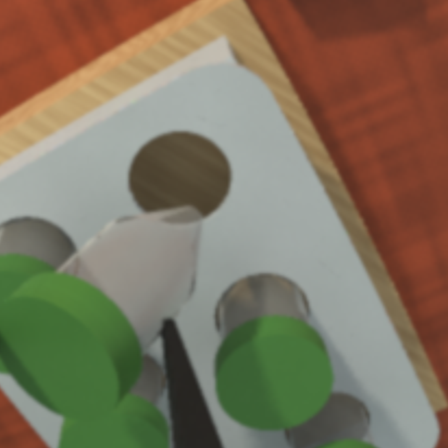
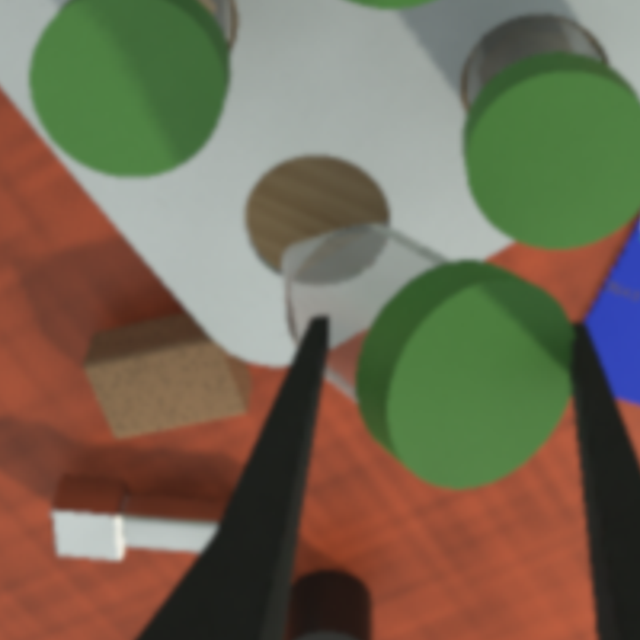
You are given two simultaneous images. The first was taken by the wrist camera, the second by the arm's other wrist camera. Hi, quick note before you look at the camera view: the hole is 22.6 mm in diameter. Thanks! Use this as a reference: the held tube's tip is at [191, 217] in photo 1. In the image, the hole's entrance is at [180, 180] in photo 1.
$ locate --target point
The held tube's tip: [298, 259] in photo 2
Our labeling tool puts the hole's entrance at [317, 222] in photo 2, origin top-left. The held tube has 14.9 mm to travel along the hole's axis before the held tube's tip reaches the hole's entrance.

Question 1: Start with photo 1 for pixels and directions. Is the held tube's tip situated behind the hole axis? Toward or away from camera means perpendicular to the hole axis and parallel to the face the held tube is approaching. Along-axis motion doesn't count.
Yes
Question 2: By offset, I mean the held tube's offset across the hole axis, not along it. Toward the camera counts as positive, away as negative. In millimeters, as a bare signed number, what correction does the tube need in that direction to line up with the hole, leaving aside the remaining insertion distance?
2
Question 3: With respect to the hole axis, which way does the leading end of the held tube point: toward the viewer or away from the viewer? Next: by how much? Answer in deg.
5° toward
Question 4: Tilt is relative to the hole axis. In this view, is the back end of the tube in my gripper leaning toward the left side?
Yes
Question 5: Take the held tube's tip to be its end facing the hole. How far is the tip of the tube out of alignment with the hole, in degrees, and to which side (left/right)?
29 degrees, right
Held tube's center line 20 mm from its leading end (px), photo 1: [141, 270]
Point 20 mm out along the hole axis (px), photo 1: [182, 220]
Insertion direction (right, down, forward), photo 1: [0.09, -0.44, 0.89]
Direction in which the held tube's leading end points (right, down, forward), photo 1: [0.55, -0.49, 0.68]
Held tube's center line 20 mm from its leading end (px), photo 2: [364, 305]
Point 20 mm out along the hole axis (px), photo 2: [312, 287]
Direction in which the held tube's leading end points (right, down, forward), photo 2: [-0.53, -0.25, 0.81]
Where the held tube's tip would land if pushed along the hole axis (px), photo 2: [303, 212]
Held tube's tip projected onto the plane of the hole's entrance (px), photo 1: [189, 188]
